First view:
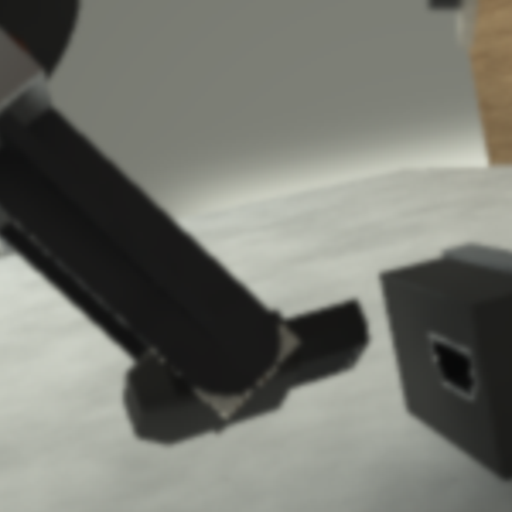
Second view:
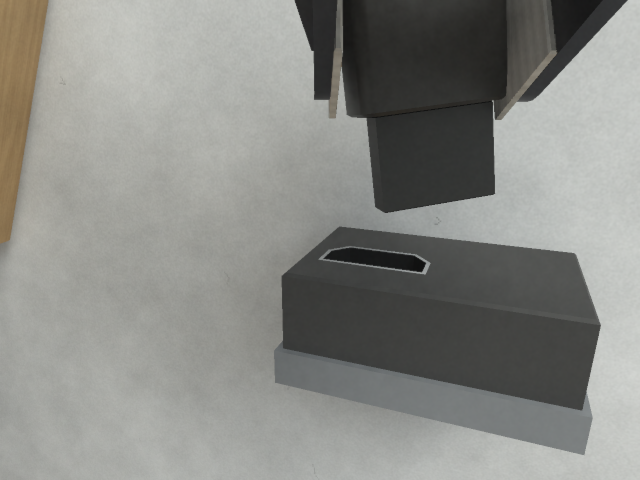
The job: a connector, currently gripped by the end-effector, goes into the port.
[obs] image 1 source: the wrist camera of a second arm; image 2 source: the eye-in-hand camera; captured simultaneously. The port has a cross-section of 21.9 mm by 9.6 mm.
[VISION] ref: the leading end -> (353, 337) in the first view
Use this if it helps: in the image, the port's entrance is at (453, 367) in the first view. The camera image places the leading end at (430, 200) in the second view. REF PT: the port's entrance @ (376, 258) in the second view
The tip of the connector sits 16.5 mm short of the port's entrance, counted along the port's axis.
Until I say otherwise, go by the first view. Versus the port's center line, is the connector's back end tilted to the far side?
No

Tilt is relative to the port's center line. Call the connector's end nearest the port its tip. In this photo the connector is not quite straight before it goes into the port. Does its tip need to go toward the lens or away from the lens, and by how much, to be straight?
Toward the lens, 8°

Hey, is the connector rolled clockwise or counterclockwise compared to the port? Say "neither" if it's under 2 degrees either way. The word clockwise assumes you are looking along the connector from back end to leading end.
Counterclockwise

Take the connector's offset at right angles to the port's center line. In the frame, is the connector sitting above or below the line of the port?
Above

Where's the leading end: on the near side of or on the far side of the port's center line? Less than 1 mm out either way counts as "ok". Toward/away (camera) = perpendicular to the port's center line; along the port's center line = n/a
Far side

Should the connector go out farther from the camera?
No
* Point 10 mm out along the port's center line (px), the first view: (408, 380)
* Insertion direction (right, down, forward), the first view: [0.92, -0.24, 0.32]
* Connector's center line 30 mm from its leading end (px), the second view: (419, 28)
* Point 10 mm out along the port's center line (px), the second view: (378, 215)
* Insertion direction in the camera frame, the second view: [-0.01, 0.94, 0.33]
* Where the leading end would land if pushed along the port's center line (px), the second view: (424, 280)
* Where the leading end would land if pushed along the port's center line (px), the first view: (425, 318)
